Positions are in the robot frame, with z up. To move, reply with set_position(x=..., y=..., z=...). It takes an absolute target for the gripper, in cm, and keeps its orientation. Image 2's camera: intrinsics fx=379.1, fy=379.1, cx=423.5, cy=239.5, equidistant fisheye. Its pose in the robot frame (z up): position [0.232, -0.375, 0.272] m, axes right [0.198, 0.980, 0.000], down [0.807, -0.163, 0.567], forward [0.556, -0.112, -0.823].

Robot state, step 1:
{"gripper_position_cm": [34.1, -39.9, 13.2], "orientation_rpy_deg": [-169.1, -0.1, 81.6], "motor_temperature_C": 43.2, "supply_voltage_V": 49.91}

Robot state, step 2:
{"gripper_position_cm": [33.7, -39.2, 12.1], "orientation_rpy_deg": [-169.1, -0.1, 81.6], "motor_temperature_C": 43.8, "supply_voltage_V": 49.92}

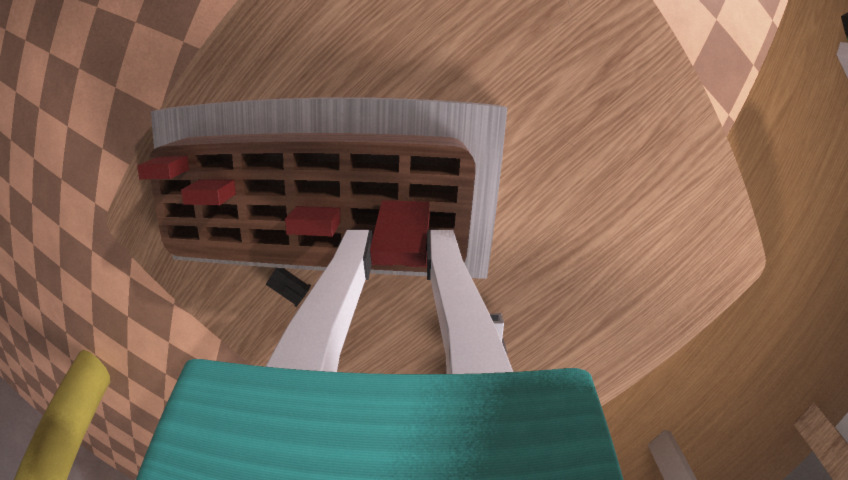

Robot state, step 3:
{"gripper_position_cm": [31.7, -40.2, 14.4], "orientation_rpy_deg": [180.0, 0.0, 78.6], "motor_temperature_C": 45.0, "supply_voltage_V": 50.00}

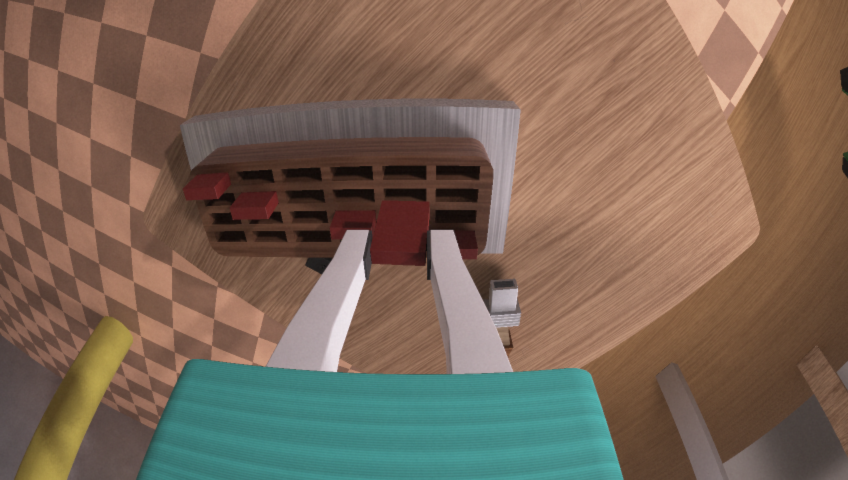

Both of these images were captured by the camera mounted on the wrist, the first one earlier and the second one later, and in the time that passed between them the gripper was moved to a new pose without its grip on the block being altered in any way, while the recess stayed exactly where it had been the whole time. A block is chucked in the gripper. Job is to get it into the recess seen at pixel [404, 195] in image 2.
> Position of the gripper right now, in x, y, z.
[31.7, -40.2, 14.4]
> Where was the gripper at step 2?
[33.7, -39.2, 12.1]
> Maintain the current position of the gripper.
set_position(x=31.7, y=-40.2, z=14.4)
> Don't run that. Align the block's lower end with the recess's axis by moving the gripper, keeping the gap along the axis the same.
set_position(x=32.3, y=-40.5, z=14.4)
